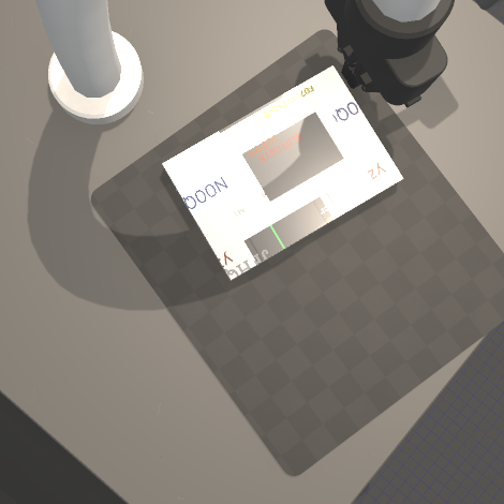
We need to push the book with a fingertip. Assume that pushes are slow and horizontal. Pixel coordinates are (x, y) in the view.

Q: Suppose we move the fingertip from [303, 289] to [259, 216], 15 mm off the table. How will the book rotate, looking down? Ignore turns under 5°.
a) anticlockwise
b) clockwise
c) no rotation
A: b

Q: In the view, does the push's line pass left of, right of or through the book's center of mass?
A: Left of it

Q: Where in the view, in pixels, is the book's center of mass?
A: [281, 173]

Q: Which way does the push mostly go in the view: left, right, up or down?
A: up
